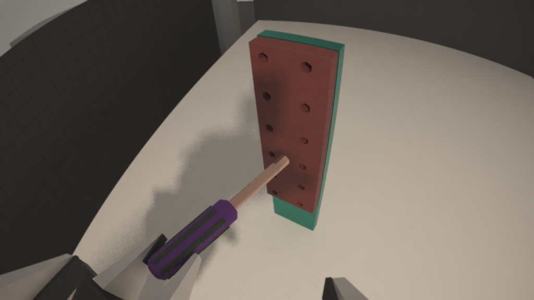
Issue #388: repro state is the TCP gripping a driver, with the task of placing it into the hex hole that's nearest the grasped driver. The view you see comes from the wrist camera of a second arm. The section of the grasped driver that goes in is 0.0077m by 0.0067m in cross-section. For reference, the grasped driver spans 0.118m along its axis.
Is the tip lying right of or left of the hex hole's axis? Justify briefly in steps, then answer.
Tip at [286, 158], hex hole at [303, 140]
Gap along the axis ≈ 21.9 mm
Pushed straight in, it lands at [299, 139]
Its miss has a component of 4.0 px left
Scale that way ≈ 1.32 px/mm
Offset = 4.0 / 1.32 = 3.0 mm
Answer: left
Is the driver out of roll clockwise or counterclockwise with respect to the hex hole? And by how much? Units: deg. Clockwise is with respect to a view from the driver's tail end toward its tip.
Can't tell exactly from this view: somewhere between 18 degrees clockwise and 18 degrees counterclockwise. A closer look or another angle would help.
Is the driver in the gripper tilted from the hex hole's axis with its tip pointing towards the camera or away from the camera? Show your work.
If it were straight, the driver would be seen about 55° from end-on
It's seen about 66° from end-on
Its tail end leans 66 - 55 = 11° away from the camera, so its tip points towards the camera
Answer: towards
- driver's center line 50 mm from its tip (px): [232, 205]
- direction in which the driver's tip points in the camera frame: [0.71, -0.60, 0.38]
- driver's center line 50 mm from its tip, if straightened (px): [246, 213]
